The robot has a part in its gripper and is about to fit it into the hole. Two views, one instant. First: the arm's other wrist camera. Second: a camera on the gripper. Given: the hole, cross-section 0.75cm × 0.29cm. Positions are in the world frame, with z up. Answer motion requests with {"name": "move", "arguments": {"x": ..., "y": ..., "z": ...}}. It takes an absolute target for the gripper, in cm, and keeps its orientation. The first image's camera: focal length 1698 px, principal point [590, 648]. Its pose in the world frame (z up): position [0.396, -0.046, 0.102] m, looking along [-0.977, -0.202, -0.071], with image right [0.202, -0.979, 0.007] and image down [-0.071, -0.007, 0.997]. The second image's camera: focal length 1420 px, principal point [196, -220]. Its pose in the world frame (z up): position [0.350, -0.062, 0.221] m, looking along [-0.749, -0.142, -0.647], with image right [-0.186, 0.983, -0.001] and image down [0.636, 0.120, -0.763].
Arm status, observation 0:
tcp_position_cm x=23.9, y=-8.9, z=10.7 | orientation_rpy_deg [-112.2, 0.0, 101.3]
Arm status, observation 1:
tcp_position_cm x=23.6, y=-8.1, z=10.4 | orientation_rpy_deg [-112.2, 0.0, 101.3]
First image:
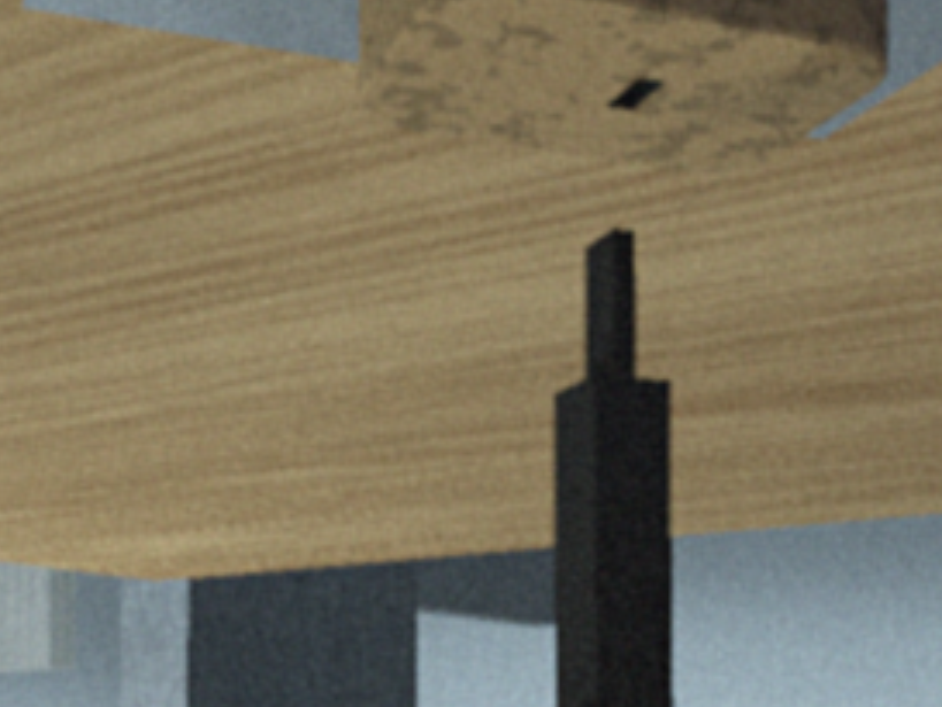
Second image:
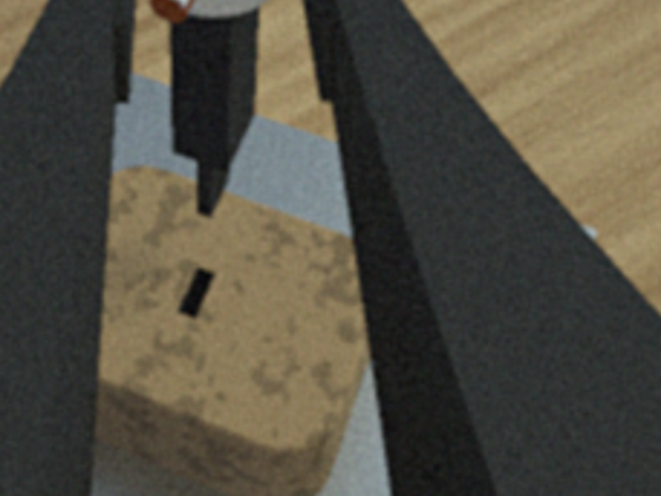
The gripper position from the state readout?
x=23.6, y=-8.1, z=10.4
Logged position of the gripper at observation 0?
x=23.9, y=-8.9, z=10.7
